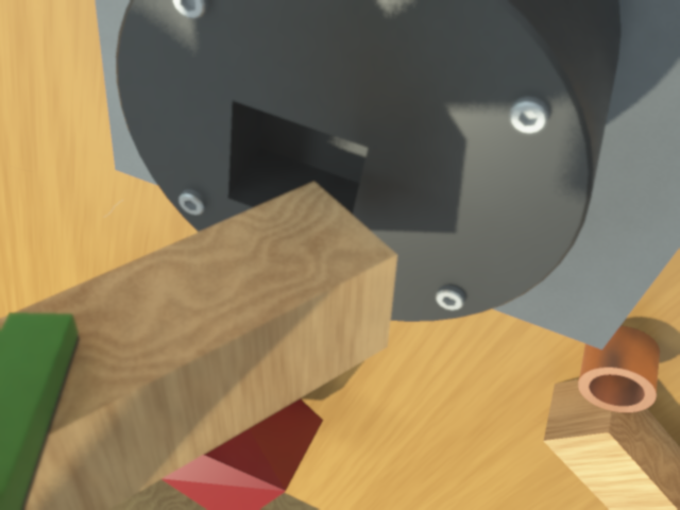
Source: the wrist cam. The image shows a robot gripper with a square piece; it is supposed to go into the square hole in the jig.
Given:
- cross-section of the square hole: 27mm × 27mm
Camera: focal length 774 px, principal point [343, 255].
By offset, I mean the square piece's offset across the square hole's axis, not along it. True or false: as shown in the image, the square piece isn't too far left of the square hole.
True
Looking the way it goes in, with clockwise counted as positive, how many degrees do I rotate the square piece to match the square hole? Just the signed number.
+10
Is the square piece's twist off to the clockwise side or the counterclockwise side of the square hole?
counterclockwise
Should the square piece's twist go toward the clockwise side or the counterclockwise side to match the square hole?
clockwise
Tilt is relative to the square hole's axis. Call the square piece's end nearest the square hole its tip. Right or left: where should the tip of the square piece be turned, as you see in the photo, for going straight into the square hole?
left
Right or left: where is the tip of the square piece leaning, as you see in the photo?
right
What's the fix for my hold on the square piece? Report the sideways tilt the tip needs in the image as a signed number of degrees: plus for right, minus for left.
-33°
